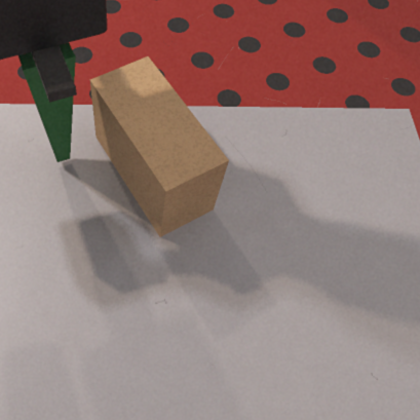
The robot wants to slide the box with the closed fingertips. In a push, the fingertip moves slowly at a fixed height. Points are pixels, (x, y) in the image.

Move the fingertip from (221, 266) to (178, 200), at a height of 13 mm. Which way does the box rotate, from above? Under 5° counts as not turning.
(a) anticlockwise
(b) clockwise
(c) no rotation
c
